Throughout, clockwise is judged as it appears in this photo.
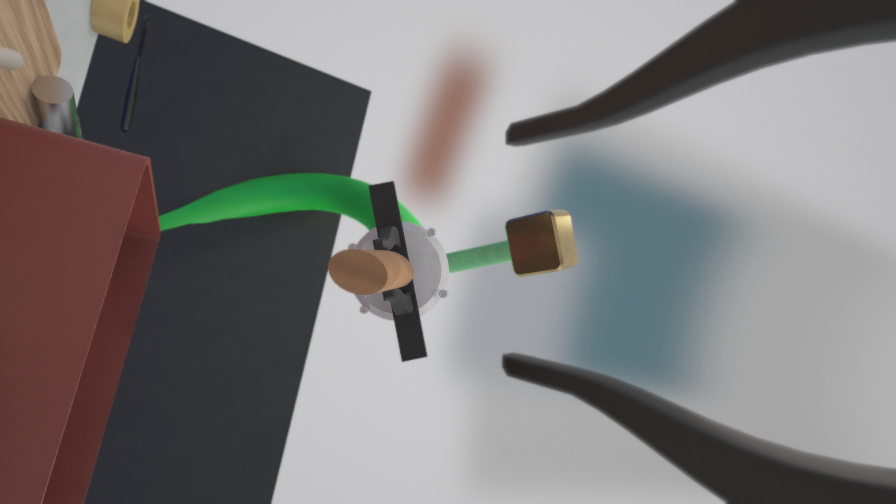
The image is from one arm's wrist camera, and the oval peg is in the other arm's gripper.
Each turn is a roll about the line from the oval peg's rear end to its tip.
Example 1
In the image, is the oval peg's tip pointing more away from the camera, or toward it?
Toward

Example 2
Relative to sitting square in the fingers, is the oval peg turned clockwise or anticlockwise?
Clockwise

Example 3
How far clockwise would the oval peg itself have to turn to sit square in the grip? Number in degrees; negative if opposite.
-27
